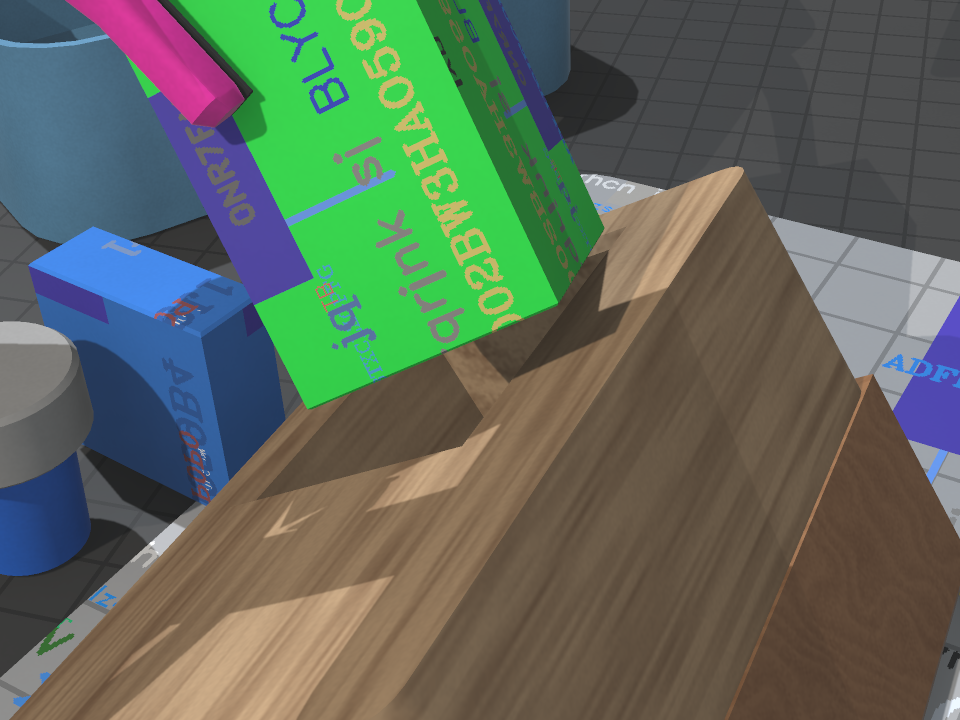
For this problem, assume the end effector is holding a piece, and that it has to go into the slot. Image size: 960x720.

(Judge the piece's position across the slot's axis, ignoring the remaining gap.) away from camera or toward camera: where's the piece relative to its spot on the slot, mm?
toward camera, 12.5 mm
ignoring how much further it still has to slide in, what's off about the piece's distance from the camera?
it's too close
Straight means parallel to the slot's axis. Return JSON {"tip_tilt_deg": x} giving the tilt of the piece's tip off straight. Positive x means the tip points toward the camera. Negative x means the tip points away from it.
{"tip_tilt_deg": 8}
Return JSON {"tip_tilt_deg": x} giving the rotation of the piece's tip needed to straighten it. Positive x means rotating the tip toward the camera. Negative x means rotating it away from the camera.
{"tip_tilt_deg": -8}
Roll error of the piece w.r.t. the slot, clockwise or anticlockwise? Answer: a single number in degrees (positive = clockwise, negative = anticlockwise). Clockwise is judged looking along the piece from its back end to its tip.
-22
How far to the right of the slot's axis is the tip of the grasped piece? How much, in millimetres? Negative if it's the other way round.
8.7
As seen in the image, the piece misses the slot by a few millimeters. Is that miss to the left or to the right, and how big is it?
To the right, 8.7 mm
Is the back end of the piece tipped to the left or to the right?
right
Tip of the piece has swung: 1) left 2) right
1
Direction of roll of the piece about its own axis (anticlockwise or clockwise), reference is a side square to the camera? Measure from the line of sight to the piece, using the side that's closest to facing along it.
clockwise
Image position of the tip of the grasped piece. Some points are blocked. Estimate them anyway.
[469, 312]
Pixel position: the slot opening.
[431, 363]
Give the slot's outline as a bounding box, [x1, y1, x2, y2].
[241, 236, 612, 497]
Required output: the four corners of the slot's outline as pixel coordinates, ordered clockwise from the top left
[413, 307], [612, 236], [457, 440], [241, 497]
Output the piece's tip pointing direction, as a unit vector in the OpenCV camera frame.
[0.43, 0.89, 0.18]
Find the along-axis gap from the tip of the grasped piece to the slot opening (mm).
7.2 mm
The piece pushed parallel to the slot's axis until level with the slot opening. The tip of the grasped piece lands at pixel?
[494, 353]
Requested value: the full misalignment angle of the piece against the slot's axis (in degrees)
10°
